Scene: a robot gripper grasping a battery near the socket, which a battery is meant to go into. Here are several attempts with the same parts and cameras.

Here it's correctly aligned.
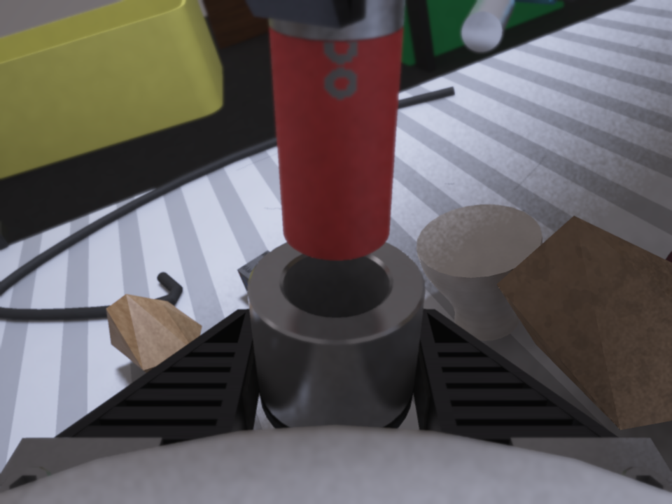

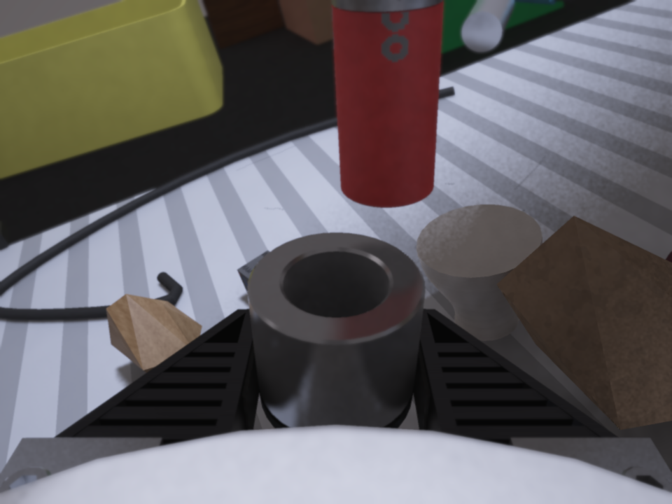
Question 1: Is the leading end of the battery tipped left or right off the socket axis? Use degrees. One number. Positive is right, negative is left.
3

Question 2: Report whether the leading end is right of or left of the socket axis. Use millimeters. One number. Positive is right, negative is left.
7.1

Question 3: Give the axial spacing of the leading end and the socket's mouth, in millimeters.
7.7 mm

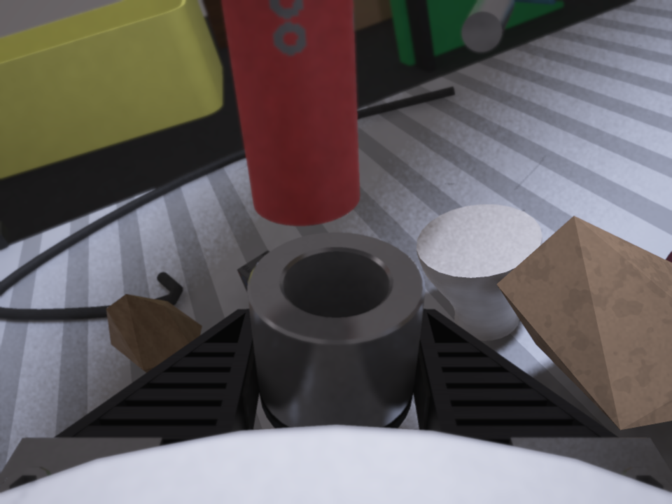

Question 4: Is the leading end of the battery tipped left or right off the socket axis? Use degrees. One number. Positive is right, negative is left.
3

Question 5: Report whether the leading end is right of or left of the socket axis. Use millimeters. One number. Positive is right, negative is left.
-3.9

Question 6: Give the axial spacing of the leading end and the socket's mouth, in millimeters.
11.6 mm

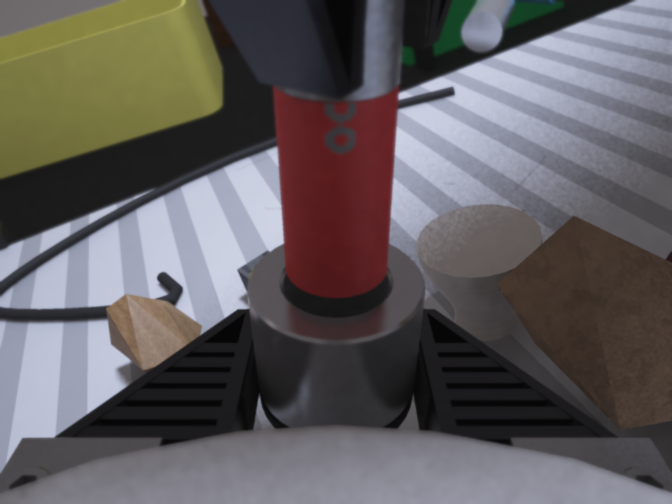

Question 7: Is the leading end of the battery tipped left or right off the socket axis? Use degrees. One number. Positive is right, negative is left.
0

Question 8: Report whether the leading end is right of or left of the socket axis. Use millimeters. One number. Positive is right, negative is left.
0.0

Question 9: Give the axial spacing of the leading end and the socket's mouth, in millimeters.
2.2 mm

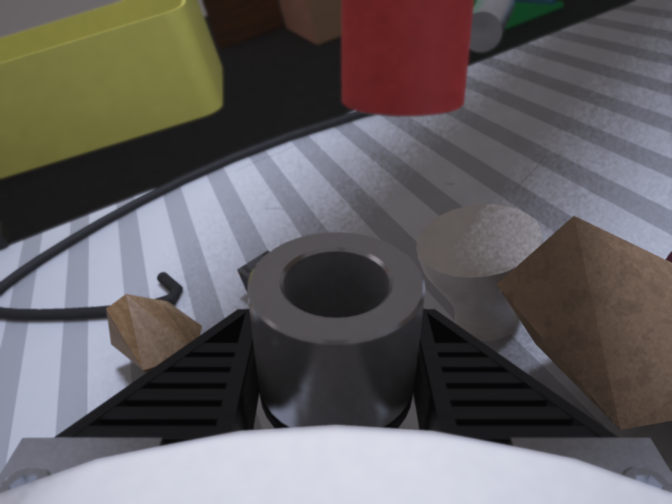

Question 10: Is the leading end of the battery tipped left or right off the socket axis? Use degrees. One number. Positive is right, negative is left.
1

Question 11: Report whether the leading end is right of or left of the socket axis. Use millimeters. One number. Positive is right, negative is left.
7.7

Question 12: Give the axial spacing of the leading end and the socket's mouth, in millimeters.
25.4 mm

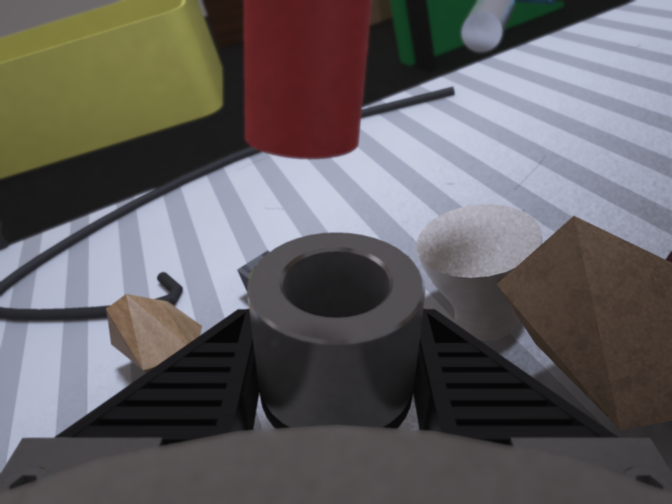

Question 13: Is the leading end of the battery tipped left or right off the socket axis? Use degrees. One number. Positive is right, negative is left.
-4

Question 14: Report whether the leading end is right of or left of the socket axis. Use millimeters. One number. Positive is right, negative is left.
-4.2

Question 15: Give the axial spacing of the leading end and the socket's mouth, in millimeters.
19.8 mm

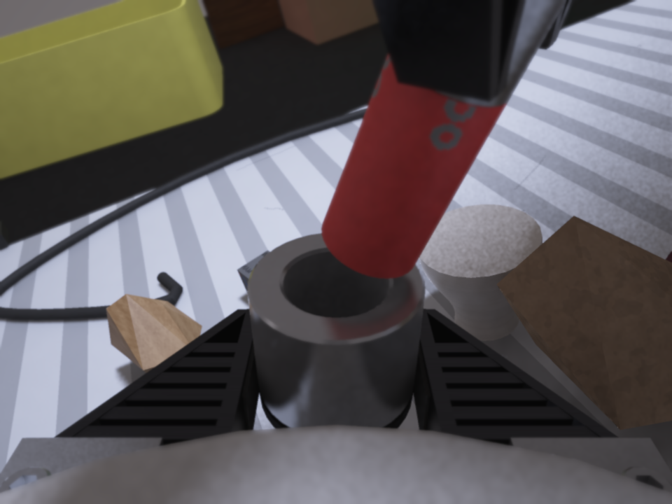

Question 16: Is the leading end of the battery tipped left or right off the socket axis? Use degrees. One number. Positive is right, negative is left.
-18

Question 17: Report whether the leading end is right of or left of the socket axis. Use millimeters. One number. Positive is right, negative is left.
4.5

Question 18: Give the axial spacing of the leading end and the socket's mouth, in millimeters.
4.8 mm

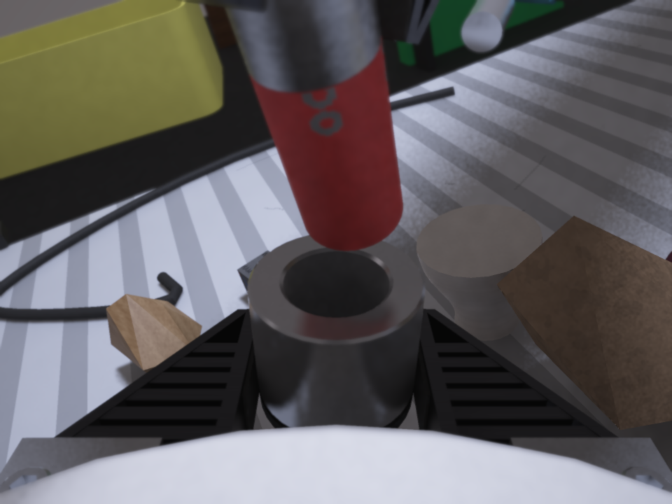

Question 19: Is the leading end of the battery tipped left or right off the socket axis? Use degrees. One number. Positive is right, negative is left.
10

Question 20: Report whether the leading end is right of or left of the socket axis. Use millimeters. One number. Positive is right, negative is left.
2.3

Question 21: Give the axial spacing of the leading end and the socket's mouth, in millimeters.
8.3 mm
